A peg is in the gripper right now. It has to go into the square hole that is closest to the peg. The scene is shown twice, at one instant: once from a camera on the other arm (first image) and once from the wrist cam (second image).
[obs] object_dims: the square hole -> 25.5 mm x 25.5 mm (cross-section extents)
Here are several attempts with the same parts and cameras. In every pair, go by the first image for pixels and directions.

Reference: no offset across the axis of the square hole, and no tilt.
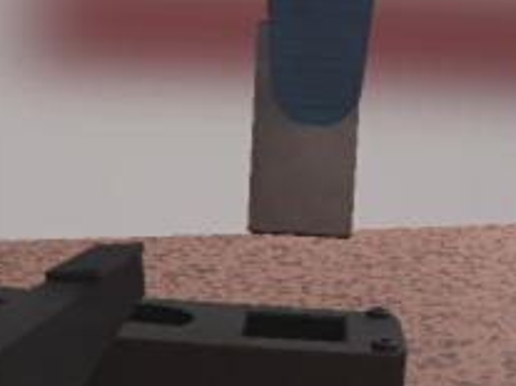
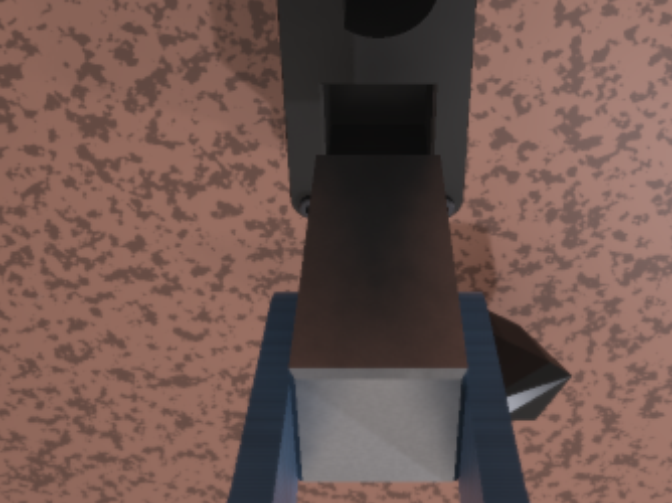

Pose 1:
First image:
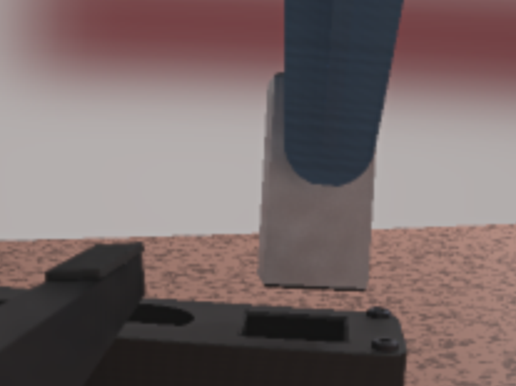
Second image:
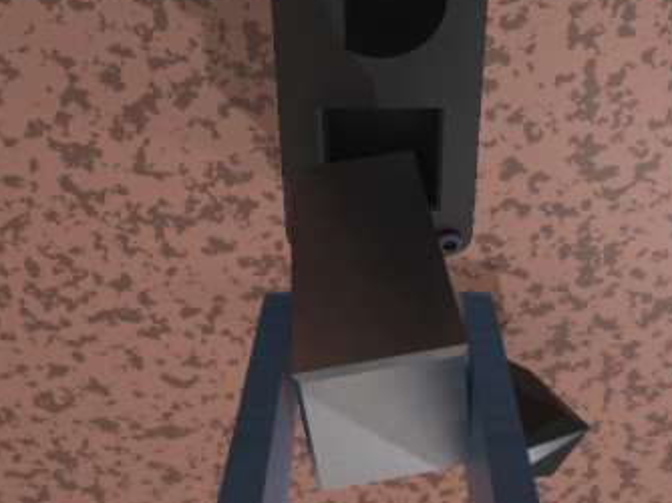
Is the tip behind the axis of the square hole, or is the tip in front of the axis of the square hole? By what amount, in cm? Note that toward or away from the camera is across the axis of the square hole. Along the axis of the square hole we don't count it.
0.5 cm in front

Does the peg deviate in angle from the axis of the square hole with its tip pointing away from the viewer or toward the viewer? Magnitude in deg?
7° toward

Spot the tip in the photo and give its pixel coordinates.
(309, 285)

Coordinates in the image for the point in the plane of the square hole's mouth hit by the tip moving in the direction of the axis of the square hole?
(307, 331)
